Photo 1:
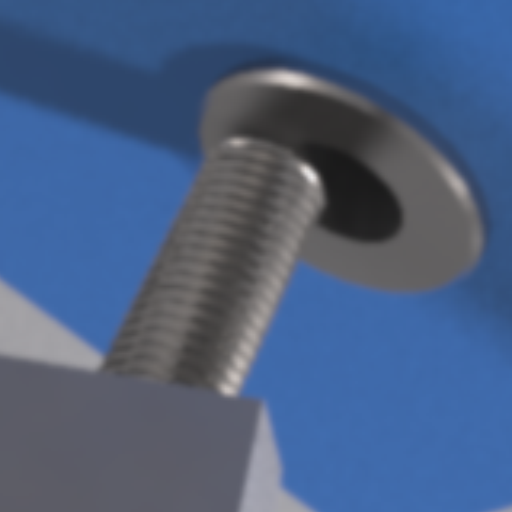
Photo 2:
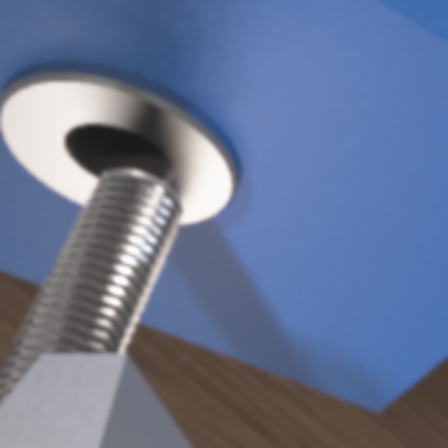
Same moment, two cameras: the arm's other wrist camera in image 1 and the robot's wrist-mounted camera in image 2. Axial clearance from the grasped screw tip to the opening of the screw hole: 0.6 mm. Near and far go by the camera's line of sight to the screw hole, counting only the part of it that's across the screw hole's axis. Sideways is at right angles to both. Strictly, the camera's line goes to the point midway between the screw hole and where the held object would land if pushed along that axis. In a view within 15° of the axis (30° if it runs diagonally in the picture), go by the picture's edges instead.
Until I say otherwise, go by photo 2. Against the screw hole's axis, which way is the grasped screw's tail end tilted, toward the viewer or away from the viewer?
toward
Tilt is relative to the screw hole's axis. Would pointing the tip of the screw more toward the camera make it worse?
No
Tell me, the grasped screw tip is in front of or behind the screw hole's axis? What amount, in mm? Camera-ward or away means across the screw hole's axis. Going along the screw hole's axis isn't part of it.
2.9 mm behind
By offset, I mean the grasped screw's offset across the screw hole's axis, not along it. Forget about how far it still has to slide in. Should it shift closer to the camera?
Yes
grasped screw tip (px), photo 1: [266, 178]
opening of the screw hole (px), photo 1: [338, 194]
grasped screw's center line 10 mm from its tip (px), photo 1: [204, 310]
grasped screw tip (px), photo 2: [141, 197]
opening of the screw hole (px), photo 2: [119, 158]
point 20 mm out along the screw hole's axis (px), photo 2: [41, 395]
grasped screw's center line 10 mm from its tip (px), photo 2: [95, 294]
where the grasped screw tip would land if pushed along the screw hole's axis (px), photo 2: [143, 191]
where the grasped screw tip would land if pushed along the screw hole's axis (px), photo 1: [271, 172]
